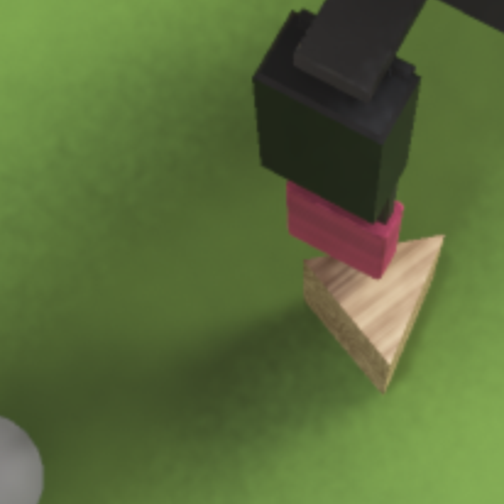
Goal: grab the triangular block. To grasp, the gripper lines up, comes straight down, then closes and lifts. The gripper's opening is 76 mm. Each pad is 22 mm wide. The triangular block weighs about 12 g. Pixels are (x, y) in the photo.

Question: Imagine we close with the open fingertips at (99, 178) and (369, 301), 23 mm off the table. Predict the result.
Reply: A finger hits the triangular block on the way in.
